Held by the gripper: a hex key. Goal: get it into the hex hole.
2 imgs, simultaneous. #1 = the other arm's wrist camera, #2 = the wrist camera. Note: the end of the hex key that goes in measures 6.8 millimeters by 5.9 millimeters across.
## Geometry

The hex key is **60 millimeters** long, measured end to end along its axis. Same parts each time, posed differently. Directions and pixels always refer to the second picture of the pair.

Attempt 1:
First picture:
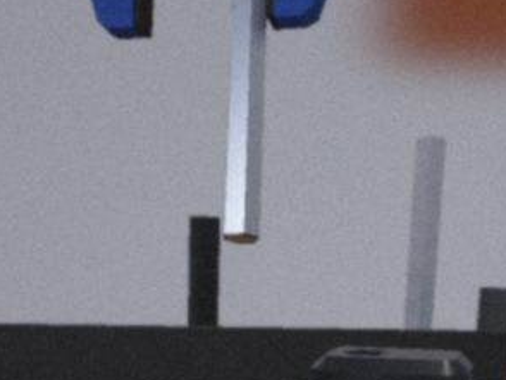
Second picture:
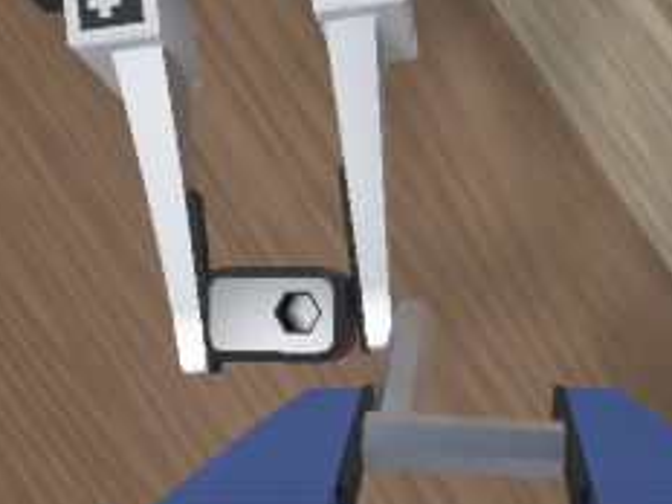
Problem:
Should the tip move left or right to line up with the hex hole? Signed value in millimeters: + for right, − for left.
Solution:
-23
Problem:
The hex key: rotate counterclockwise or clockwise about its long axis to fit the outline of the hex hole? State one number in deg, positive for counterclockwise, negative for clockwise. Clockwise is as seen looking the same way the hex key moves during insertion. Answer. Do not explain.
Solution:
+3
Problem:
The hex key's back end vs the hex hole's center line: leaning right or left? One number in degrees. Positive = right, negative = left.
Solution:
+2
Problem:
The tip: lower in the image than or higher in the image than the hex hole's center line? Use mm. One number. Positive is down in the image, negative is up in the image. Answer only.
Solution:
+1
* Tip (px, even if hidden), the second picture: (413, 316)
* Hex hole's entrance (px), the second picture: (297, 312)
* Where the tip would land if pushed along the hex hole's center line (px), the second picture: (422, 316)

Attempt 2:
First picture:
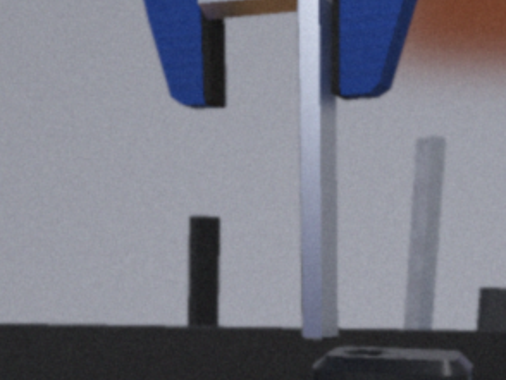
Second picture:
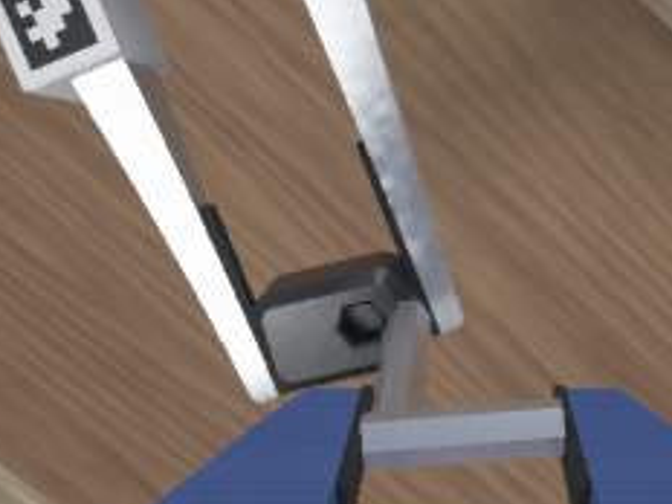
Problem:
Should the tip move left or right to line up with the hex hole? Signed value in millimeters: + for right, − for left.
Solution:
-7
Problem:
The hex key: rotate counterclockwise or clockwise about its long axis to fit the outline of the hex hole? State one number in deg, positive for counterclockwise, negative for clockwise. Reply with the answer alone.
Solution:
+9
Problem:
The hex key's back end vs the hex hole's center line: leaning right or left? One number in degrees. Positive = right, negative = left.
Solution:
0
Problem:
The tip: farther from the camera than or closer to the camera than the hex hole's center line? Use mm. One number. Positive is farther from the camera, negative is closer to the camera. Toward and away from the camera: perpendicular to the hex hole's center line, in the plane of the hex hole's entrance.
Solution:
-4
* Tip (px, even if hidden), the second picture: (409, 317)
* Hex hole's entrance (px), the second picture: (361, 325)
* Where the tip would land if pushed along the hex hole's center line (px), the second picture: (410, 314)

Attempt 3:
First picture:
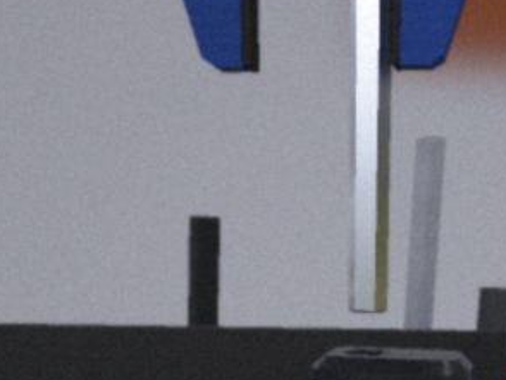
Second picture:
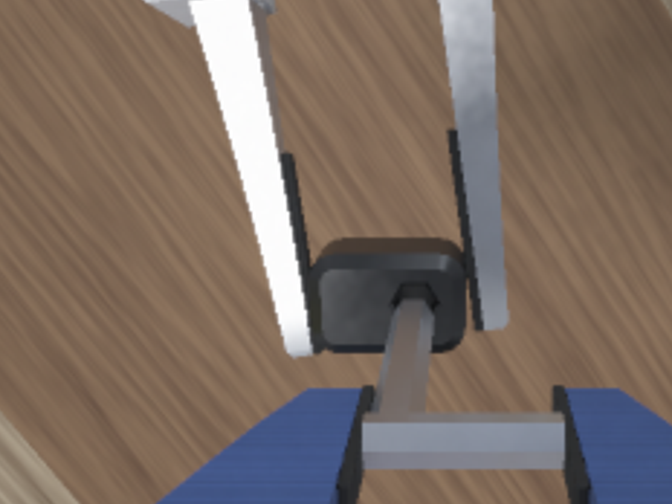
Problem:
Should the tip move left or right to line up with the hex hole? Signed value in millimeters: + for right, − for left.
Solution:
0
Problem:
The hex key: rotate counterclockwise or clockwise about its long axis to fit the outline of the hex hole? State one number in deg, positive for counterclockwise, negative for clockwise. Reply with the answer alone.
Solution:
0
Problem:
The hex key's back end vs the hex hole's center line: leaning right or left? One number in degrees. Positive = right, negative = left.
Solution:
0
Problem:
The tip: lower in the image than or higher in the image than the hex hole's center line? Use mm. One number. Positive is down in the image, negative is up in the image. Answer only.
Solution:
0
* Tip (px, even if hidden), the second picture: (413, 316)
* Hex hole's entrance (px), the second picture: (415, 305)
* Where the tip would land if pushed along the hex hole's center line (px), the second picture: (415, 305)

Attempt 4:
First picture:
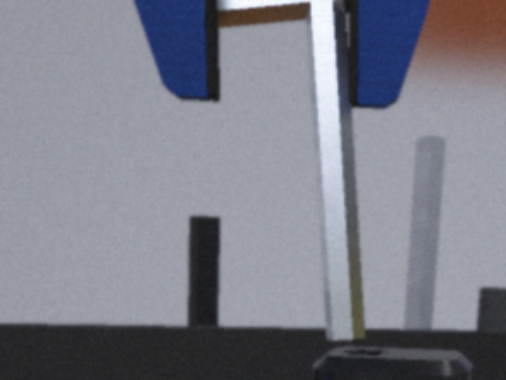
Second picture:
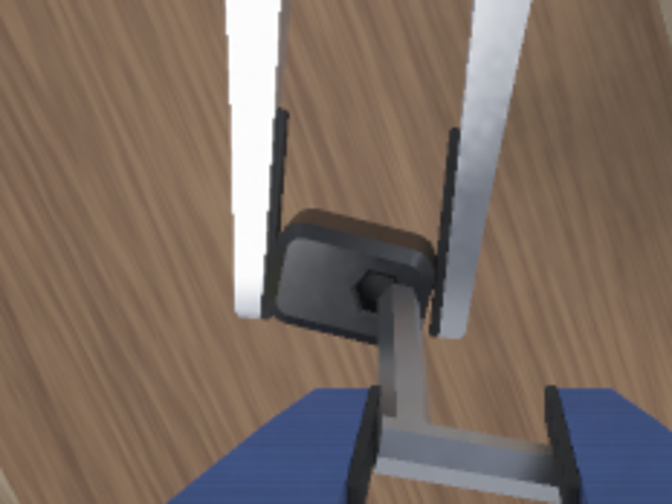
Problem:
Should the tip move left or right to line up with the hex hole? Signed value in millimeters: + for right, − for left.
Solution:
-4
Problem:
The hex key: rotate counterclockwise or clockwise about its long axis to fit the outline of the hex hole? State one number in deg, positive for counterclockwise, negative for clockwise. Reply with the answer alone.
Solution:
-2
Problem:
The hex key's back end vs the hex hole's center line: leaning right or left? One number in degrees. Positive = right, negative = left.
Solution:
+4
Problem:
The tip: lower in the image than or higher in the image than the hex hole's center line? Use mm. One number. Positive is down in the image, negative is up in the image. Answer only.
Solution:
+1
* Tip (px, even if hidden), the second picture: (398, 301)
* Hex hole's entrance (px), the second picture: (377, 295)
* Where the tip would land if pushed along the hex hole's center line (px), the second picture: (399, 299)
